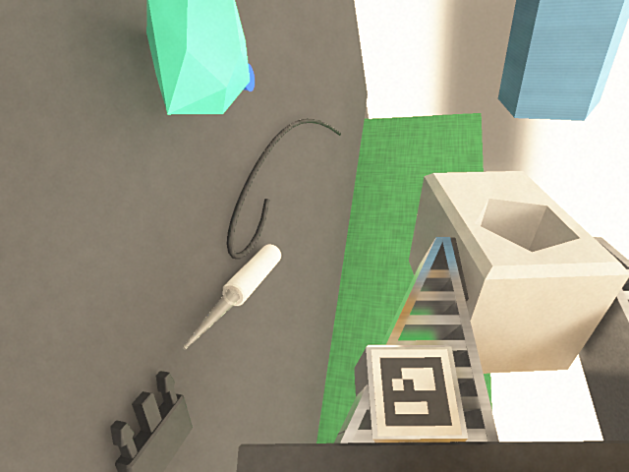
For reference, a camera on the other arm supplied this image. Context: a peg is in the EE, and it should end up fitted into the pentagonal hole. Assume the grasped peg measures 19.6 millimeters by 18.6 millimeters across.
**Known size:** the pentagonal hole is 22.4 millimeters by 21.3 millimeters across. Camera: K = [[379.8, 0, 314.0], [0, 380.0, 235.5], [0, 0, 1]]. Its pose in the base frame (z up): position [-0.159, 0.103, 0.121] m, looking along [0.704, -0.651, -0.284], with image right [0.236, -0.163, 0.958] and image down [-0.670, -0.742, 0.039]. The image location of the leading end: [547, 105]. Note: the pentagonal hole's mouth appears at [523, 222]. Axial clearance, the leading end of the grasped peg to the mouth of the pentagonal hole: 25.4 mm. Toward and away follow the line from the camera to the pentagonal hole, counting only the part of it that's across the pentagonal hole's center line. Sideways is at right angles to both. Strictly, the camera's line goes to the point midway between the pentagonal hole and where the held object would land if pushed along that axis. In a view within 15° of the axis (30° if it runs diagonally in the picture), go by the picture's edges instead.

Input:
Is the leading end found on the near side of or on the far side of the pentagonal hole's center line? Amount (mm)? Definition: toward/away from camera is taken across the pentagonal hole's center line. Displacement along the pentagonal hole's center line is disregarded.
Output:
Far side, 6 mm

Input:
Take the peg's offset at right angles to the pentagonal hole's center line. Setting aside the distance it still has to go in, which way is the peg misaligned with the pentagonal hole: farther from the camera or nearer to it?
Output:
Farther

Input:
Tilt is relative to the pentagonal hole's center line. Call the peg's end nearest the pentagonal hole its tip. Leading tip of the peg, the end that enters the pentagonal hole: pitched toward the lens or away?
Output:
Away

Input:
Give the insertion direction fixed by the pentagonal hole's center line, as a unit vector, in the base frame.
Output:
[-0.12, -0.98, -0.13]

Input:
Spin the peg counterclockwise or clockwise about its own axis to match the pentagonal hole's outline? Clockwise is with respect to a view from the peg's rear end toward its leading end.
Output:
Clockwise

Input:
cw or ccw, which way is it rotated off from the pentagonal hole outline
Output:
ccw

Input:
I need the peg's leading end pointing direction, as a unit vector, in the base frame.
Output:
[-0.09, -1.00, -0.04]

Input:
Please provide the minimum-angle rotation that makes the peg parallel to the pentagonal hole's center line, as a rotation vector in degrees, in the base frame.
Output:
[5, 0, -2]

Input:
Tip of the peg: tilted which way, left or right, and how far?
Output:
4° to the right

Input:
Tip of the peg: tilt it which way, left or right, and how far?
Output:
4° to the left
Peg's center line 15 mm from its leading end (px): [568, 25]
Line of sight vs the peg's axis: 71°
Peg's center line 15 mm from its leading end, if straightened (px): [575, 25]
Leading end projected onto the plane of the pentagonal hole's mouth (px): [511, 206]
